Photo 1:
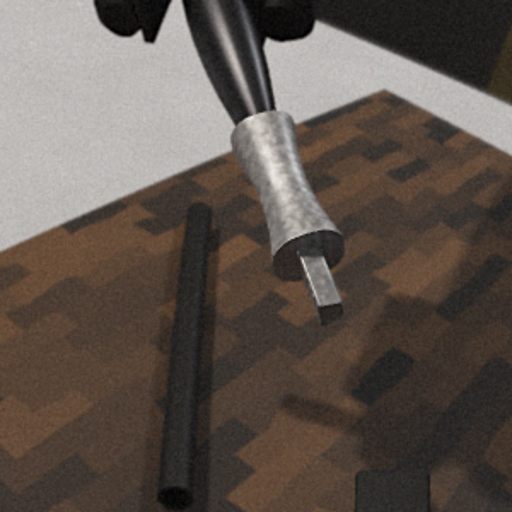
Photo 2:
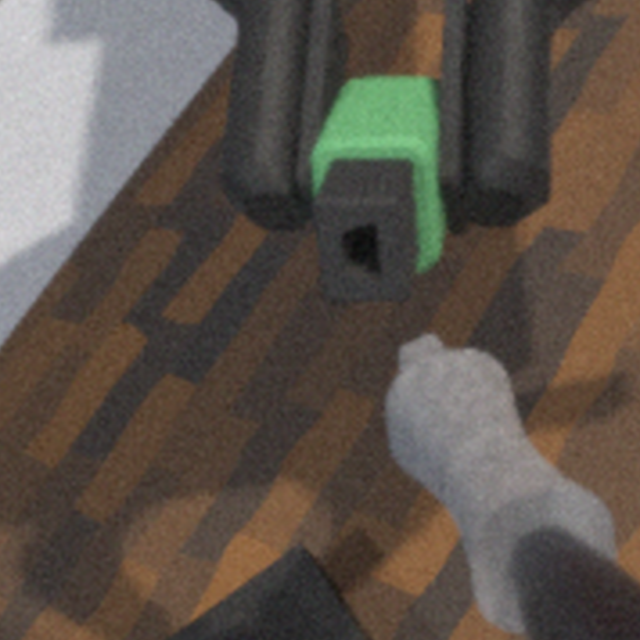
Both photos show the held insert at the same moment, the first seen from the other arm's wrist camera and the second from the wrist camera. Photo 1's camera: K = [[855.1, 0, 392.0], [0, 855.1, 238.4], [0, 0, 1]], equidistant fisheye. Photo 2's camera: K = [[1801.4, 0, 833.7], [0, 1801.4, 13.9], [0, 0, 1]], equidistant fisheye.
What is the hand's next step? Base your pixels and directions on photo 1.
Swing the held insert's back end 21° right, pivoting on its tip. Move the held insert 6.2 mm right. Then guide it straight in.
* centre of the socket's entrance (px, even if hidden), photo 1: (392, 483)
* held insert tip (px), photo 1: (331, 313)
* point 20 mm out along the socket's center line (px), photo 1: (392, 297)
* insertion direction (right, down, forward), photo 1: [0.00, 0.83, -0.56]
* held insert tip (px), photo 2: (418, 366)
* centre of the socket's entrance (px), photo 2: (360, 253)
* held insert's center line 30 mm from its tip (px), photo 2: (577, 610)
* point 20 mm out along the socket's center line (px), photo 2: (319, 381)
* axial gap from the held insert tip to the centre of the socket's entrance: 18.1 mm
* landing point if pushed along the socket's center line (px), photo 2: (444, 251)
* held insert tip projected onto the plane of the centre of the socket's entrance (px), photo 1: (325, 482)
